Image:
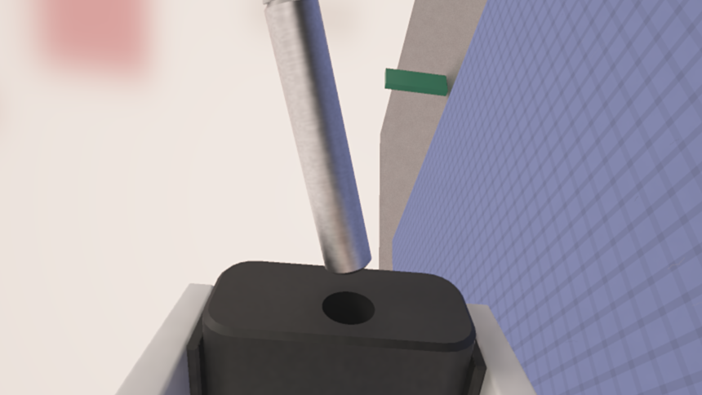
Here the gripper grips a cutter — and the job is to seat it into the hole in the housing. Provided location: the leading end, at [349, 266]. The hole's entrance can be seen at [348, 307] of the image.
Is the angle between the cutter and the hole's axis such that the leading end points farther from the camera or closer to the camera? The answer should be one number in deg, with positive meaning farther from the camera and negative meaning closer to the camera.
-6
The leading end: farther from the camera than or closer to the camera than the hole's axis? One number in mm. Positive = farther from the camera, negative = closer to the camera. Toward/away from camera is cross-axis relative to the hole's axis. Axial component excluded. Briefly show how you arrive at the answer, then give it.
Leading end at [349, 266], hole at [348, 307]
Gap along the axis ≈ 5.0 mm
Pushed straight in, it lands at [347, 289]
Its miss has a component of 17.7 px farther from the camera
Scale that way ≈ 3.37 px/mm
Offset = 17.7 / 3.37 = 5.3 mm
Final answer: 5.3
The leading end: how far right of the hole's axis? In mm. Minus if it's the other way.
-0.6
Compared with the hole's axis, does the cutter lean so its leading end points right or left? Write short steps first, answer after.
Leading end at [349, 266]
30 mm back along its center line: [311, 98]
If it were straight, that would be at [365, 97]
The difference has a component of 55.0 px left
At about 6.39 px/mm, that's 55.0 / 6.39 = 8.6 mm
Its back end leans asin(8.6 / 30) = 17° that way, so its leading end points right
Final answer: right
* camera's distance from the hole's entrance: 8.1 cm
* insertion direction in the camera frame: [-0.07, 0.91, 0.40]
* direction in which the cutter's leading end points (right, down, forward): [0.21, 0.94, 0.28]
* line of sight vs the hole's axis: 53°
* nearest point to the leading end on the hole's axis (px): [350, 282]
